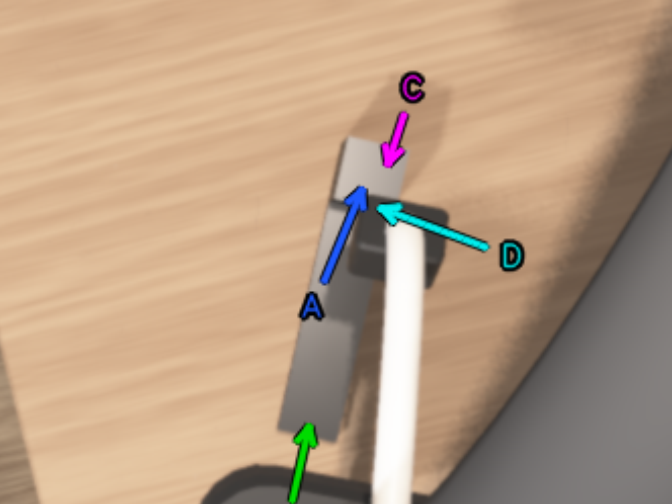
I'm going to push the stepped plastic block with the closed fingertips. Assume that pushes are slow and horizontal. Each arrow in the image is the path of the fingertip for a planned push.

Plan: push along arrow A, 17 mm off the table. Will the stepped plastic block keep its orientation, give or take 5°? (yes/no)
yes
